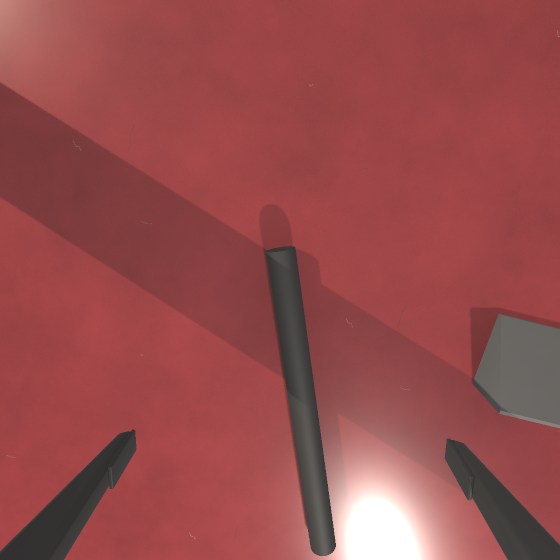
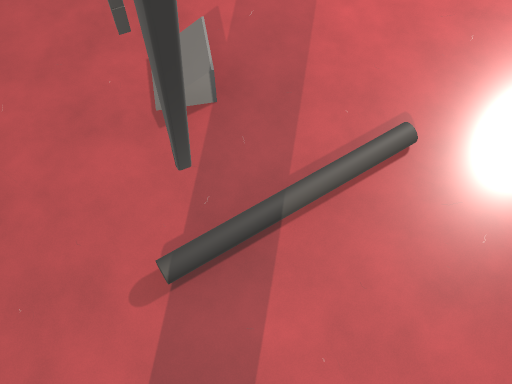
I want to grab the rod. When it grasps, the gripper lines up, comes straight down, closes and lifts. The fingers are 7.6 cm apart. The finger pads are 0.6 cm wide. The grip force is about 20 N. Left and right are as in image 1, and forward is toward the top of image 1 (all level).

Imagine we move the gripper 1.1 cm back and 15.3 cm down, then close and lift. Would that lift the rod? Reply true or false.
false

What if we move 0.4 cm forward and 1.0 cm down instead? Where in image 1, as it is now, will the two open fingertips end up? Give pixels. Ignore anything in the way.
[148, 404] and [433, 412]

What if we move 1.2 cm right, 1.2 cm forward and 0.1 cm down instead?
[184, 392] and [500, 400]

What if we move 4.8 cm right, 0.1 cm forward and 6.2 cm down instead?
[315, 345] and [514, 349]
